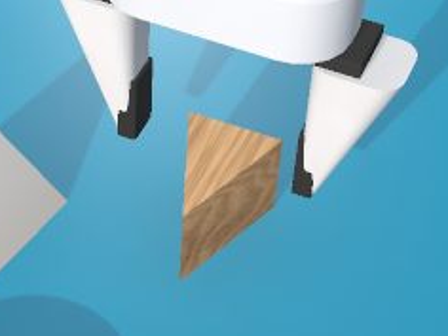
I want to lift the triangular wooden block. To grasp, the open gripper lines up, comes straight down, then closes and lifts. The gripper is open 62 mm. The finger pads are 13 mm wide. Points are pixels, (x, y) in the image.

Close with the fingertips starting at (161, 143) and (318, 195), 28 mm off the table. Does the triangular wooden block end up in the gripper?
Yes
